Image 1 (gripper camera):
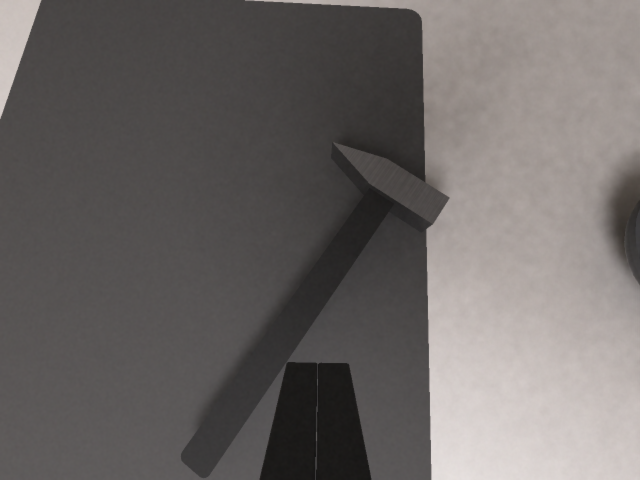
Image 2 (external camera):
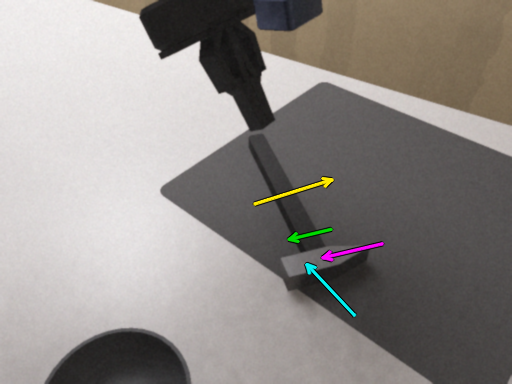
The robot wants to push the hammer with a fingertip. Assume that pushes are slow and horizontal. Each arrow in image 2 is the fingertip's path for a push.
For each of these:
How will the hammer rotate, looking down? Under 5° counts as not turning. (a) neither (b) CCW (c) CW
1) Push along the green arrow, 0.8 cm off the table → b
